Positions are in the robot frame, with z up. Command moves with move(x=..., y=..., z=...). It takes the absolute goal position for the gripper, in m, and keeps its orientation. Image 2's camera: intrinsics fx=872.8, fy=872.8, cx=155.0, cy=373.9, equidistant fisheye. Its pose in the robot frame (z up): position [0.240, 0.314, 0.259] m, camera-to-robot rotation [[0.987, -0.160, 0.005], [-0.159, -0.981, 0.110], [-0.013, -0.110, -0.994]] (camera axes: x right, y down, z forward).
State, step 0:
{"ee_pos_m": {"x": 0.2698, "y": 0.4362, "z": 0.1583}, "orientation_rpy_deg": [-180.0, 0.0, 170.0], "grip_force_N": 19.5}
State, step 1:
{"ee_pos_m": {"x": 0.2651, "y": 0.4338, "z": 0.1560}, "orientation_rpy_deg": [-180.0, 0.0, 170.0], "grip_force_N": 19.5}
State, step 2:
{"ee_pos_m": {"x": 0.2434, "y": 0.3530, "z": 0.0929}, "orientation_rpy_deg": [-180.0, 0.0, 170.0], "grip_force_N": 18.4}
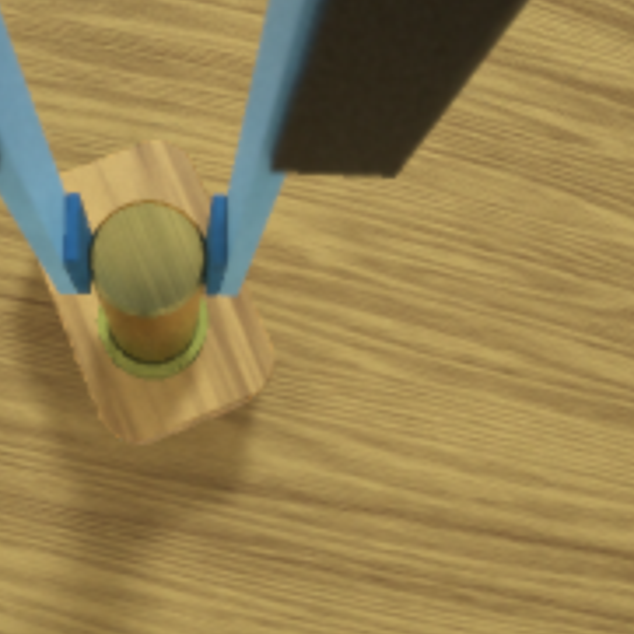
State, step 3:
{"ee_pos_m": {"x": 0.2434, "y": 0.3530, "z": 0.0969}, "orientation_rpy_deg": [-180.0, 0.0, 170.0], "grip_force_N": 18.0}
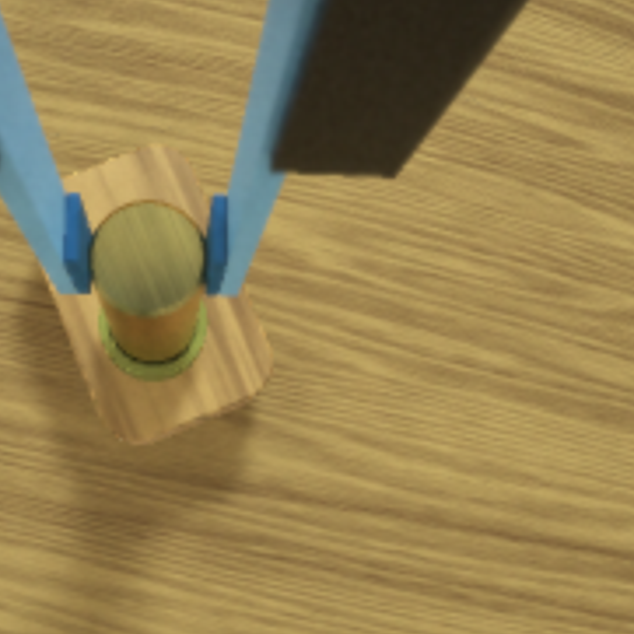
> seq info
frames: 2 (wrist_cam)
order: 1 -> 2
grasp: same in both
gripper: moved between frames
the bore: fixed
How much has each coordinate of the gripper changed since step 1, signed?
{"x": -0.0217, "y": -0.0808, "z": -0.0591}

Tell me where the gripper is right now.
{"x": 0.2434, "y": 0.3530, "z": 0.0969}

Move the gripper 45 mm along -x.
move(x=0.1984, y=0.3530, z=0.0969)

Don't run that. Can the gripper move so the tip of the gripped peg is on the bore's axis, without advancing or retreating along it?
move(x=0.2433, y=0.3530, z=0.0969)
